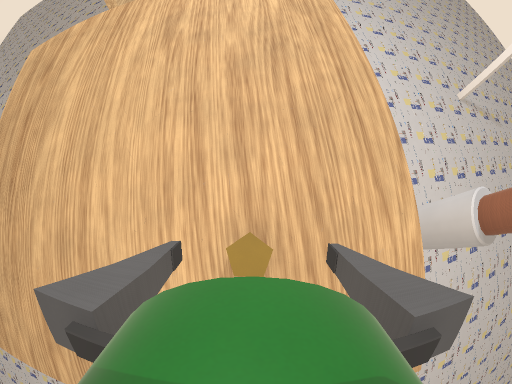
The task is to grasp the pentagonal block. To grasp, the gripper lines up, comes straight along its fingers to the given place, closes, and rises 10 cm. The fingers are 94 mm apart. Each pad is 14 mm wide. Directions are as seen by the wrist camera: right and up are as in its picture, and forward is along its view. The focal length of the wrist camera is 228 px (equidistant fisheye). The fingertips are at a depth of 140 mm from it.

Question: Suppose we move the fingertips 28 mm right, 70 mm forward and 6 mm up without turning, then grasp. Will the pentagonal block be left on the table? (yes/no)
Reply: yes

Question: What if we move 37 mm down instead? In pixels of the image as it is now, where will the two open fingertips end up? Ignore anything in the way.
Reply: (186, 300) and (323, 302)

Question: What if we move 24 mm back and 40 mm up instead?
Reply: (165, 187) and (342, 190)
